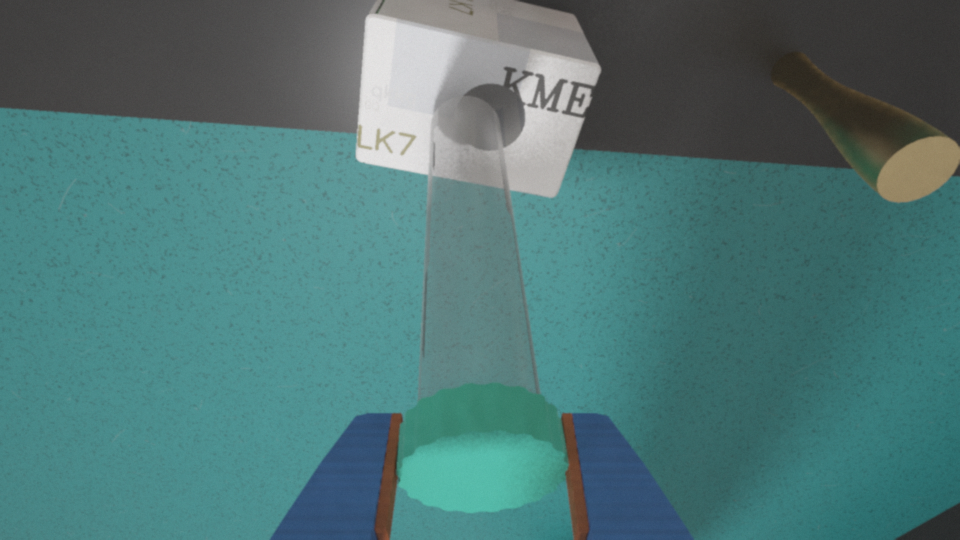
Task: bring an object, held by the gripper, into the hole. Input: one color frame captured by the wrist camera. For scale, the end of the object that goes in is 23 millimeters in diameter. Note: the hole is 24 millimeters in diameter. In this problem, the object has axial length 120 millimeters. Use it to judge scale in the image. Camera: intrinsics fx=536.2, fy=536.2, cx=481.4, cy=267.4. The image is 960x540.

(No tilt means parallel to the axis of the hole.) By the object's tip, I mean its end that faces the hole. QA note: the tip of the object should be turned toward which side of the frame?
Right

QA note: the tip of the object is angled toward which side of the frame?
Left

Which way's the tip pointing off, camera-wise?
Toward the camera.

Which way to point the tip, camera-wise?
Away from the camera.

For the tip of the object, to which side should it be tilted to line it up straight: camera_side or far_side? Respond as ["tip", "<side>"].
["tip", "far_side"]

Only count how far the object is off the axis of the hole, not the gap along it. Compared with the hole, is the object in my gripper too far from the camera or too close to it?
It's too far from the camera.

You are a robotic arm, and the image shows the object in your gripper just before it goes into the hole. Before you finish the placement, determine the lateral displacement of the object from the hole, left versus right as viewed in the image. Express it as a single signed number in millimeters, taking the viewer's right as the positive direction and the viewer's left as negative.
-8.3 mm
